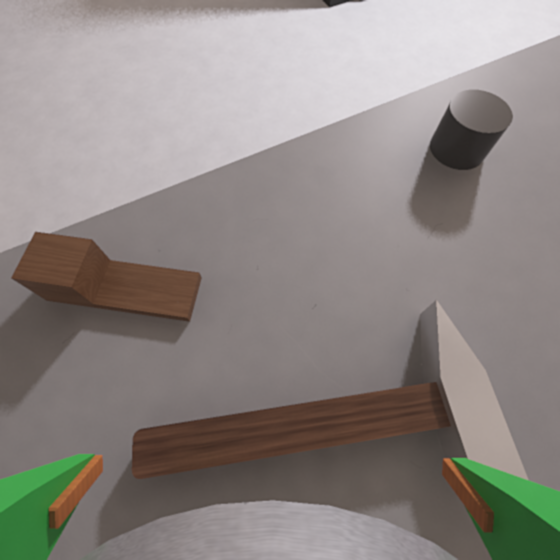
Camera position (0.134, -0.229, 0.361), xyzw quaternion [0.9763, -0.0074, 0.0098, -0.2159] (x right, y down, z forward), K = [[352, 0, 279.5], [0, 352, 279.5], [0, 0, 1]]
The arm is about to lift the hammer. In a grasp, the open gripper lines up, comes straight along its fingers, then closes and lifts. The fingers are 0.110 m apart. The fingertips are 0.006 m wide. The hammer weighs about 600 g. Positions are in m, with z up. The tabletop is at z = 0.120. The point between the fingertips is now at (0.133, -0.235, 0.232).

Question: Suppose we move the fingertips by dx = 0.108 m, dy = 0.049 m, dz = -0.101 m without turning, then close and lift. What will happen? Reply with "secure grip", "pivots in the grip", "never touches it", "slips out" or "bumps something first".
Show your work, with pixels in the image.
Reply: Open fingertips: (354, 366) and (522, 368)
Their height above the table: 0.011 m
Way in: clear.
The fingers overlap it by 0.022 m from their tips.
Width at the pads: 0.044 m
Once gripped, the pads press on it about 10° from head-on.
Weight: about 600 g
Center of mass: (446, 409)
The pads can hold that.
Answer: secure grip

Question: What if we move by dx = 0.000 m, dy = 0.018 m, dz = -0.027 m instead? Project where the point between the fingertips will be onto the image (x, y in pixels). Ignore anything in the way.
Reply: (273, 412)

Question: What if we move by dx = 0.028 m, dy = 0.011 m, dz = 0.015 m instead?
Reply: (364, 425)

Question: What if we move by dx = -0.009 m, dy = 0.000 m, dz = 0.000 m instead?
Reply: (244, 465)

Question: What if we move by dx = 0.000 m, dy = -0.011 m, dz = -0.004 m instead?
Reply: (273, 503)

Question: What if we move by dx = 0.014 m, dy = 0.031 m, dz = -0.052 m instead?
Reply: (301, 388)

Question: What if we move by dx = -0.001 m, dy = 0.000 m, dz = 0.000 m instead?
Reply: (269, 464)

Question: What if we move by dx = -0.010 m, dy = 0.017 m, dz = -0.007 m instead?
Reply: (246, 410)

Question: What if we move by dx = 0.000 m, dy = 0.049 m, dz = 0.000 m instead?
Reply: (271, 321)
